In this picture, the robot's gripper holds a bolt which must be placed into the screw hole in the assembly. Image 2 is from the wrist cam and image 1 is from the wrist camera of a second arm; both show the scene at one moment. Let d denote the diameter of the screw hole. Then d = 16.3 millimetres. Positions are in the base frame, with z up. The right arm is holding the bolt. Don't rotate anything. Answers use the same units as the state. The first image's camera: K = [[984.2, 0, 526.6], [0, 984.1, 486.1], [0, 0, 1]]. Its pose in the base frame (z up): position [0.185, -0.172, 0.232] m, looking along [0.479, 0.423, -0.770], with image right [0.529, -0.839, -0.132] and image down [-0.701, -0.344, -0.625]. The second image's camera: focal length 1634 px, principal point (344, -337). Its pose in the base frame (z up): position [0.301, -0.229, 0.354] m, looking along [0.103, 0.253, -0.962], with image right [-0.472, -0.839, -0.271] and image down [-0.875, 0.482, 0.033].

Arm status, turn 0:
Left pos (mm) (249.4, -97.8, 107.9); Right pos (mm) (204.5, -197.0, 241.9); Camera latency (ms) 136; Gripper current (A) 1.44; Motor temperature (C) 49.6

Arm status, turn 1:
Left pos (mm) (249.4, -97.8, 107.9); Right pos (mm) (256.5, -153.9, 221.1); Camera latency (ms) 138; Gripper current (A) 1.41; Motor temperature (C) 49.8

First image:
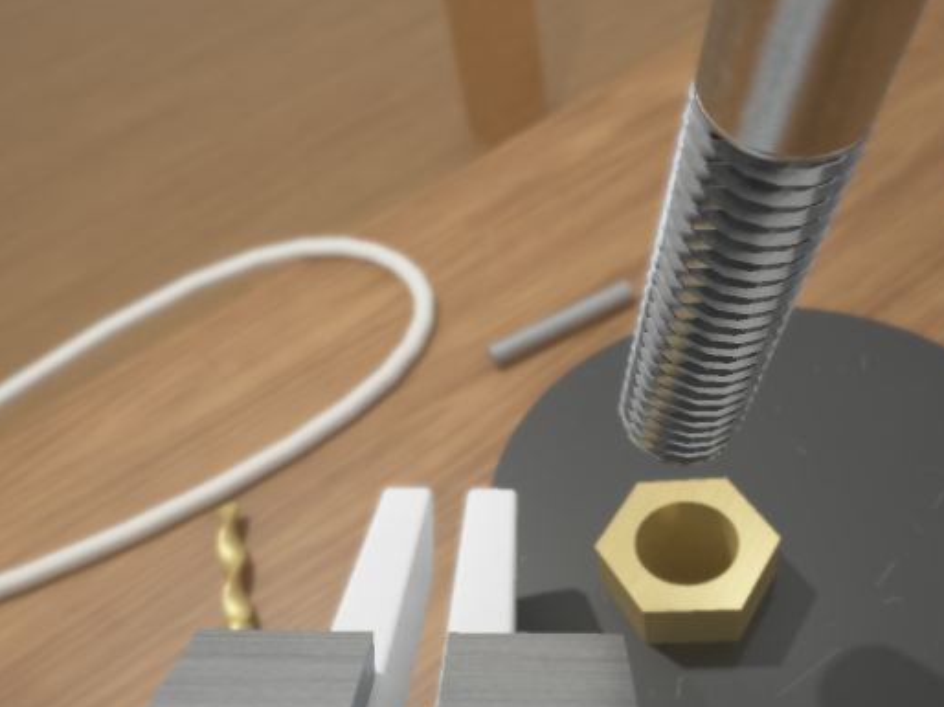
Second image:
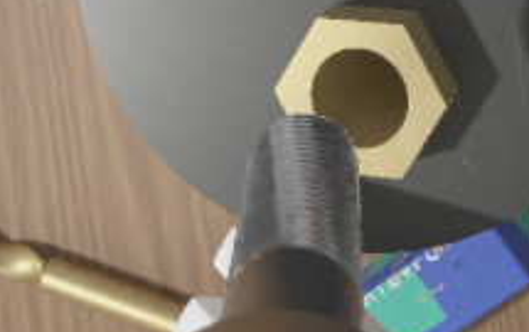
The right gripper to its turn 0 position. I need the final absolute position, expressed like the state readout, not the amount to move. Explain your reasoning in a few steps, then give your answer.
Now at (256.5, -153.9, 221.1)
Move by (-52.0, -43.1, 20.8)
x: 256.5 - 52.0 = 204.5
y: -153.9 - 43.1 = -197.0
z: 221.1 + 20.8 = 241.9
Answer: (204.5, -197.0, 241.9)

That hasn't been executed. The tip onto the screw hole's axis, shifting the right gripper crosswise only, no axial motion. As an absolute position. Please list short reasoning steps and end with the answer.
Now at (256.5, -153.9, 221.1)
Move by (0.9, -0.5, 0.0)
x: 256.5 + 0.9 = 257.4
y: -153.9 - 0.5 = -154.4
z: 221.1 + 0.0 = 221.1
Answer: (257.4, -154.4, 221.1)

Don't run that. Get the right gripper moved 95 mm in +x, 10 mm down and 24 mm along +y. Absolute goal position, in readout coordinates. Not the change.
(351.5, -129.9, 211.1)
